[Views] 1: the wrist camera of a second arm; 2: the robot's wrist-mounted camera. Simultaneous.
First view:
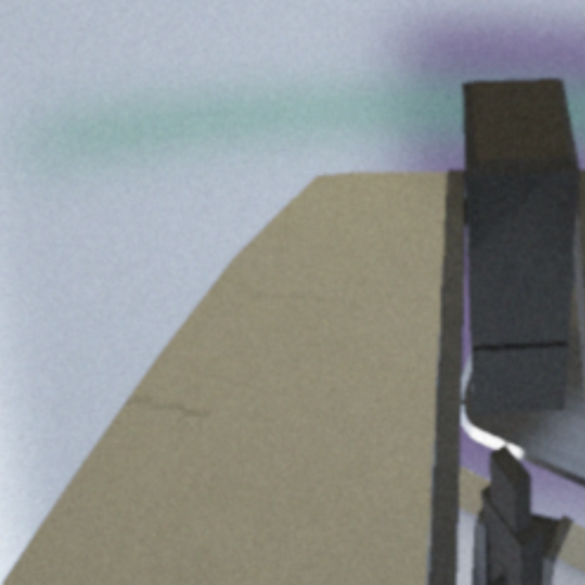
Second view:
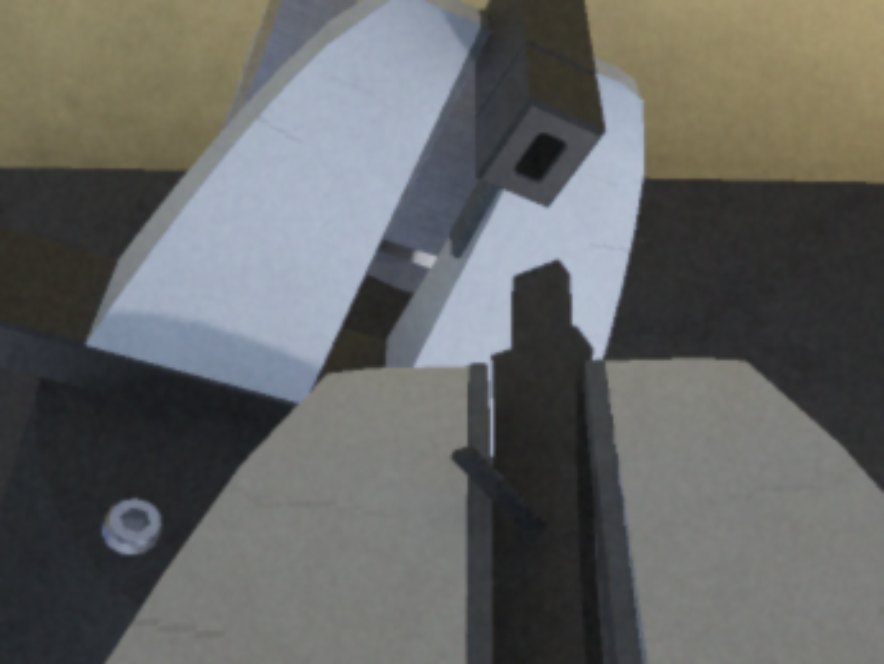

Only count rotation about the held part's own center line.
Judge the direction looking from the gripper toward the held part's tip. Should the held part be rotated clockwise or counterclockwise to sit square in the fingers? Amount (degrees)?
Clockwise, 28°

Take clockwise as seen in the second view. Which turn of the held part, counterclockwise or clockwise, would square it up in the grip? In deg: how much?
Clockwise, 28°

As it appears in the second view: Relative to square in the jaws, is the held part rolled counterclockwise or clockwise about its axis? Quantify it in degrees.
Counterclockwise, 28°

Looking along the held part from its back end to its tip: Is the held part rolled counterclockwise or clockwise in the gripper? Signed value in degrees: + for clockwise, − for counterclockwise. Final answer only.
-28
